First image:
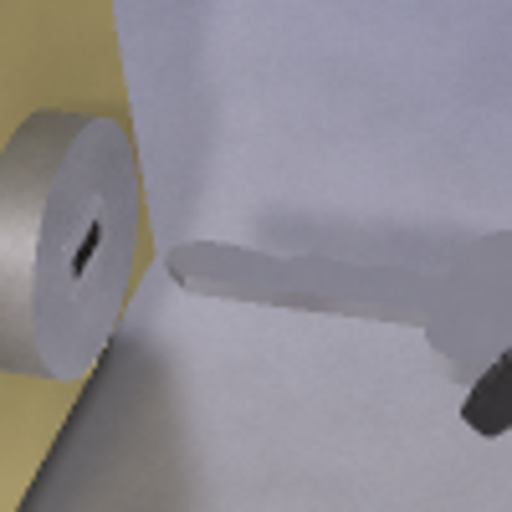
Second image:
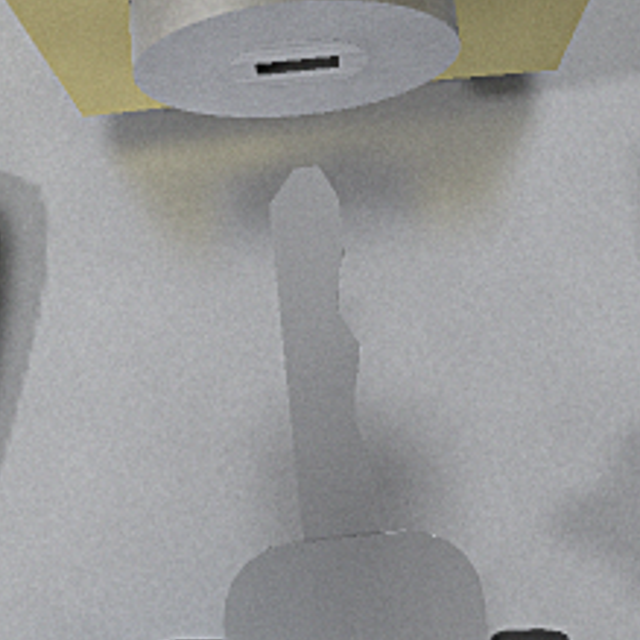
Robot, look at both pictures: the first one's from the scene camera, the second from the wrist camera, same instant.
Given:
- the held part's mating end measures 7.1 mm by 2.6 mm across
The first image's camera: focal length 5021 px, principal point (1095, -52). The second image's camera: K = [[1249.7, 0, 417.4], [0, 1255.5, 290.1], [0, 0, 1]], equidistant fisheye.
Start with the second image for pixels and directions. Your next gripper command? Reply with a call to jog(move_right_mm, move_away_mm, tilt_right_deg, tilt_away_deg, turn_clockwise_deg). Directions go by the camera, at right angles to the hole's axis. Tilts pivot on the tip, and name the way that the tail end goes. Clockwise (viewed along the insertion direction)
jog(0.0, 0.2, 0, 0, 0)
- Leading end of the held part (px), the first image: (170, 260)
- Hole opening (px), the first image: (86, 249)
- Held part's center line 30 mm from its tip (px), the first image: (422, 296)
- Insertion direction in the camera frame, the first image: [-0.98, -0.13, 0.18]
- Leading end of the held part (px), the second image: (306, 171)
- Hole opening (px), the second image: (297, 65)
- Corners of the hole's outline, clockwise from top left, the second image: (254, 63), (338, 55), (338, 66), (257, 75)
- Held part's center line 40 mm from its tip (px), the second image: (355, 622)
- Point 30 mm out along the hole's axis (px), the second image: (329, 391)
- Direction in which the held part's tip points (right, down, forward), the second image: [-0.11, -0.98, 0.16]
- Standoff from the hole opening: 1.02 cm
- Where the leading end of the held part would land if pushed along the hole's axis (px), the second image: (297, 64)
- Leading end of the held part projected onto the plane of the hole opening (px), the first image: (86, 247)
